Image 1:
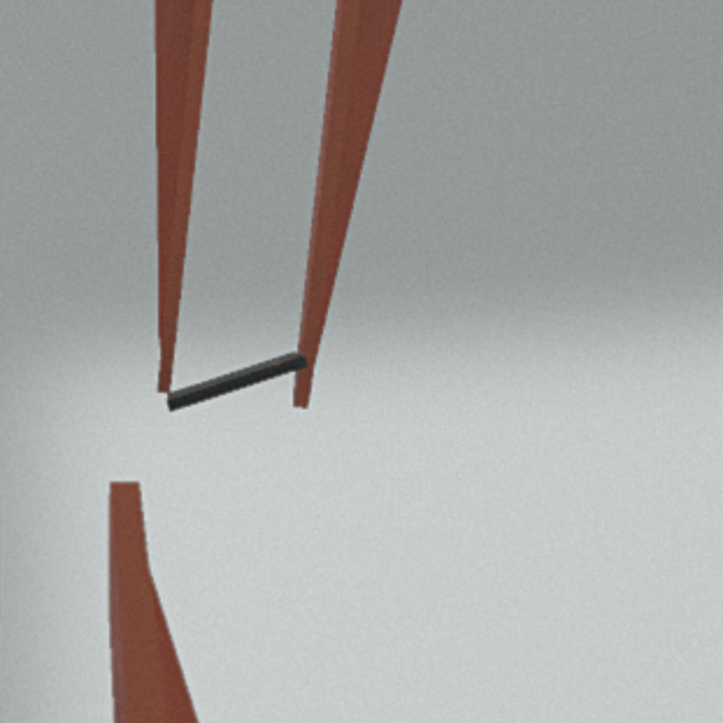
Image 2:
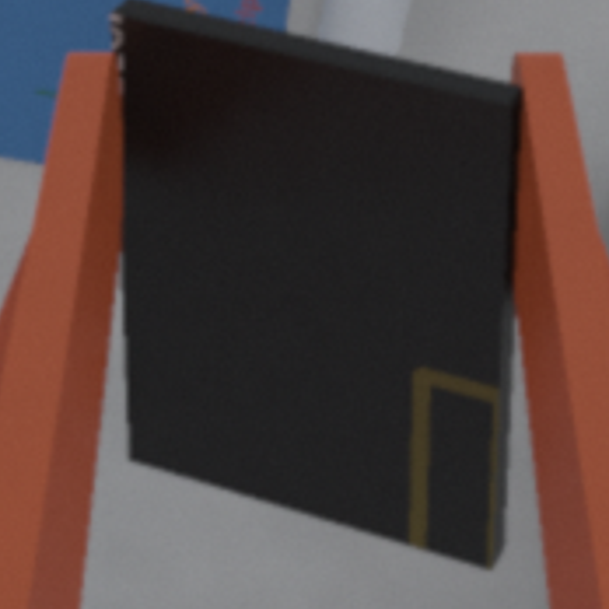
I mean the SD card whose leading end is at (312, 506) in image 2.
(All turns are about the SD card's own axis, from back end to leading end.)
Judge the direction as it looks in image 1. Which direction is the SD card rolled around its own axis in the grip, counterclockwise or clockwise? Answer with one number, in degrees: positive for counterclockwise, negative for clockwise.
25
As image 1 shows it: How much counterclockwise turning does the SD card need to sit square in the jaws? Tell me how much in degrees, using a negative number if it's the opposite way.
-25
